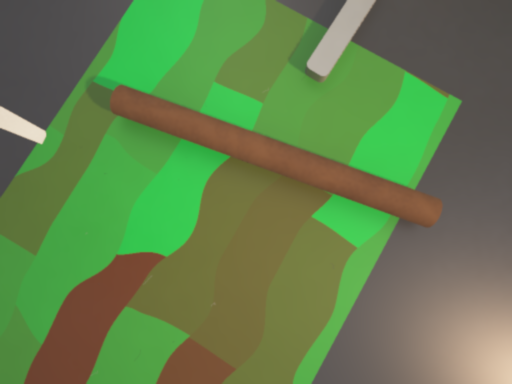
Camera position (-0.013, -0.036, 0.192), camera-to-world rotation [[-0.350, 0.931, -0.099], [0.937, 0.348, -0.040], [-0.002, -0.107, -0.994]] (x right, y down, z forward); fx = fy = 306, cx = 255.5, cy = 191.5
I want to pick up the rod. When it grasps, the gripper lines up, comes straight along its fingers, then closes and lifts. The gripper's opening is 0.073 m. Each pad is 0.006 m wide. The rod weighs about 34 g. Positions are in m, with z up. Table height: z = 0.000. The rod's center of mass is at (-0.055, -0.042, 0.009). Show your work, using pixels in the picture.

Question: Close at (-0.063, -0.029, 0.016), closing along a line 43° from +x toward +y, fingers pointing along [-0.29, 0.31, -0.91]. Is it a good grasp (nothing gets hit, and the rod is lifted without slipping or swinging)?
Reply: Open fingertips: (274, 94) and (323, 206)
Their height above the table: 0.016 m
Way in: clear.
The fingers overlap it by 0.005 m from their tips.
They meet a corner or a slope.
That's too steep for friction to hold.
Answer: No.
